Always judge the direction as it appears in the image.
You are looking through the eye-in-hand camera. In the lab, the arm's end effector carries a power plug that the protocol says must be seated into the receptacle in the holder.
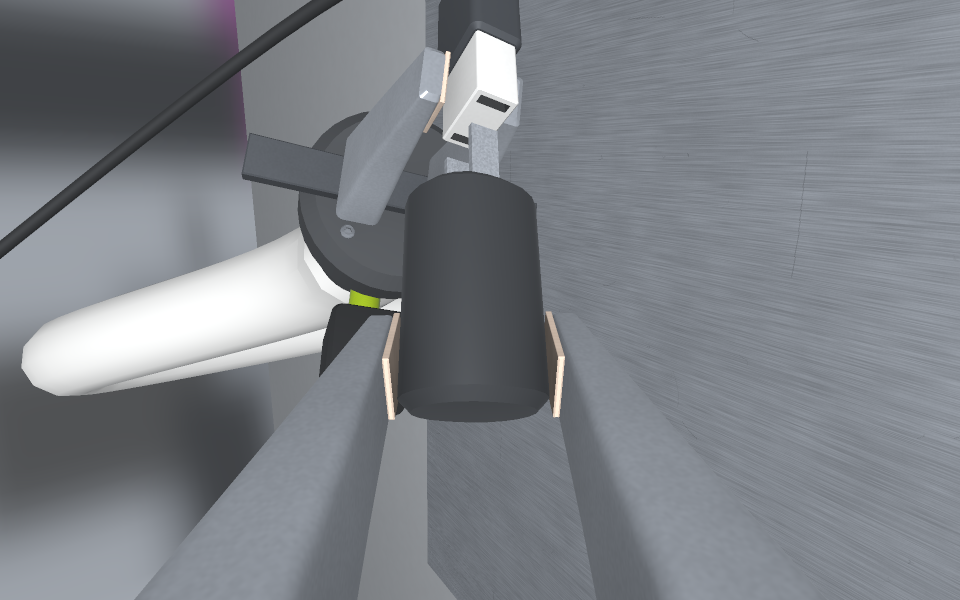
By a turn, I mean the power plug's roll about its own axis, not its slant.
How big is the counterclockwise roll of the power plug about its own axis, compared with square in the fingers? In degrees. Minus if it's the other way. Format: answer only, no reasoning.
-26.7
